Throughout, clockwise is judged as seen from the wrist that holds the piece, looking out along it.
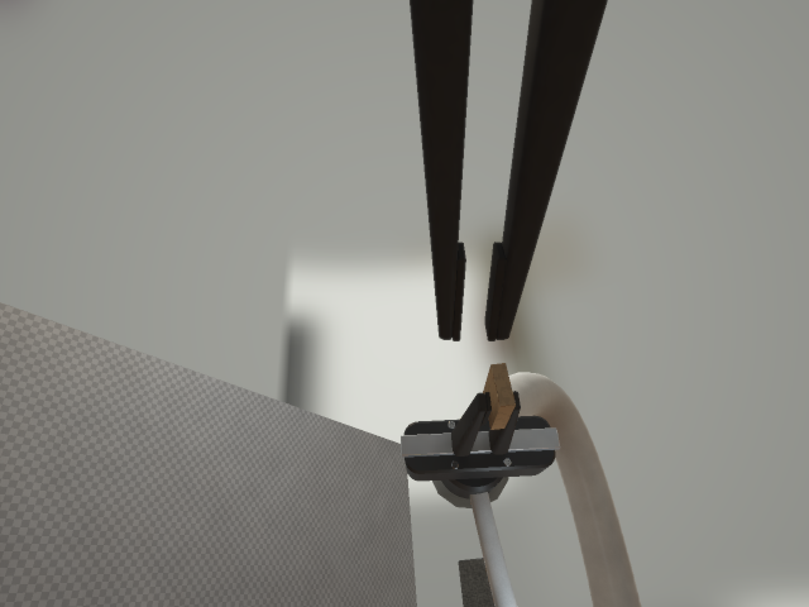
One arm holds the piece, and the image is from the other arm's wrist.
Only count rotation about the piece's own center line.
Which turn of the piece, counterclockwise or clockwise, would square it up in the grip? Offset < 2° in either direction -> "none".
counterclockwise
